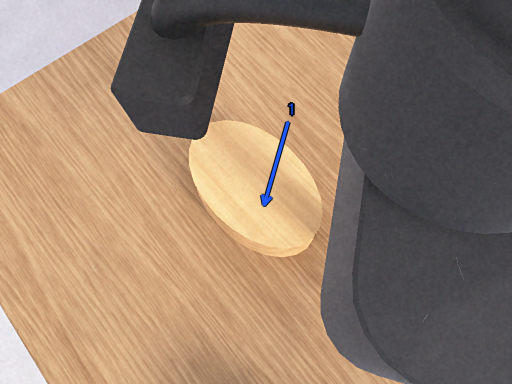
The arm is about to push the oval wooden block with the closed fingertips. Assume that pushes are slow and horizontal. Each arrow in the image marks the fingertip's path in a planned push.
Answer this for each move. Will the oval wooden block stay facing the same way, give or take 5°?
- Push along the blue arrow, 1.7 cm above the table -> No.
